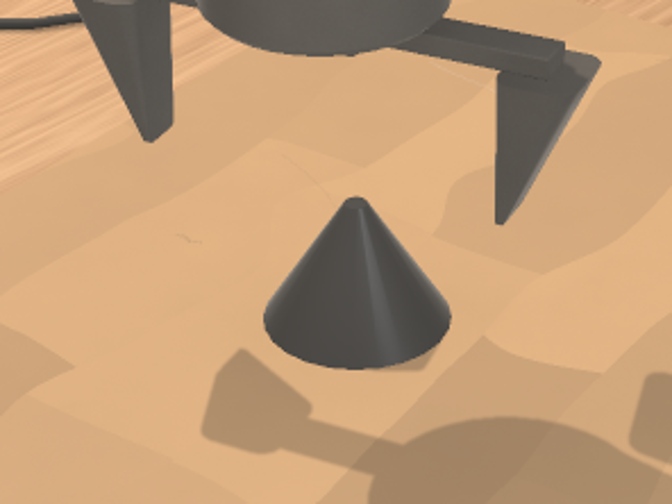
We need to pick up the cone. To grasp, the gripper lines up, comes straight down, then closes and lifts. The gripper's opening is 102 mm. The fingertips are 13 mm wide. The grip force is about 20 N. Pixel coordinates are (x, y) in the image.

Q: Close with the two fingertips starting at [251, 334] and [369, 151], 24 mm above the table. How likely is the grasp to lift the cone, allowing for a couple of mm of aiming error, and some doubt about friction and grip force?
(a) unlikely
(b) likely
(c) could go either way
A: a
